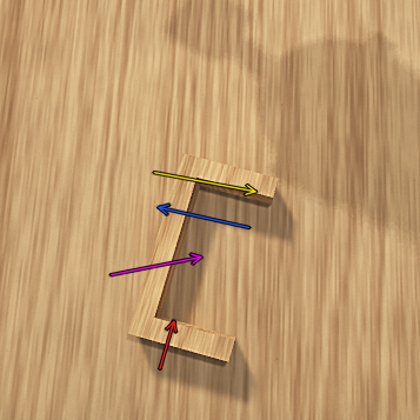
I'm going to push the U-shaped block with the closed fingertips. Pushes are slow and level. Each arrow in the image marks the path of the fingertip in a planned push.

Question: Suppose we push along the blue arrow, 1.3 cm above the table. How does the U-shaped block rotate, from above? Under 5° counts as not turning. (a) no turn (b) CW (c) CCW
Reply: c
